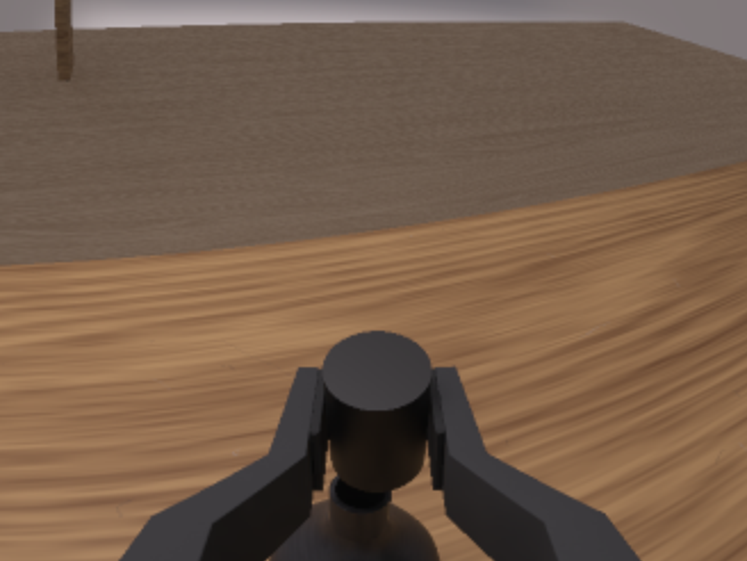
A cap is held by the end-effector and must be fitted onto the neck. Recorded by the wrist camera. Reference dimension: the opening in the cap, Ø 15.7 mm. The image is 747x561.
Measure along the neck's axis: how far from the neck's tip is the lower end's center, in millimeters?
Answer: 11 mm
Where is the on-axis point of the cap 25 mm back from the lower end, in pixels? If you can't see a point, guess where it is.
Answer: [377, 383]
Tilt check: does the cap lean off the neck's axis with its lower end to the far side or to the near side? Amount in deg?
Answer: Far side, 8°
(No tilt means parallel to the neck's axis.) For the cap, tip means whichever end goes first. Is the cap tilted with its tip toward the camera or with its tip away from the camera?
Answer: It's tilted 8° with its tip away from the camera.
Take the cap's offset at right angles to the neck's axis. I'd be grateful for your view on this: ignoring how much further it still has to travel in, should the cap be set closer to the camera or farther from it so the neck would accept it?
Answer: closer
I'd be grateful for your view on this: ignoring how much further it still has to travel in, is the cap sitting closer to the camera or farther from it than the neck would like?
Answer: farther
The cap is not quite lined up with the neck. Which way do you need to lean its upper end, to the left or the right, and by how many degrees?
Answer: To the right, 3°
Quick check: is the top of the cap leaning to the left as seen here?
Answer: Yes.
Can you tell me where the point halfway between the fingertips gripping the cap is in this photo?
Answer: [377, 397]
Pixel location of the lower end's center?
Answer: [377, 454]
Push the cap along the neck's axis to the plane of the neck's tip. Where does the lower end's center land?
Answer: [374, 484]
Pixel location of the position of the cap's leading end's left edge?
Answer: [330, 451]
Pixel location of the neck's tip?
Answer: [360, 489]
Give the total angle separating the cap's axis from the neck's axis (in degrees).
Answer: 9°
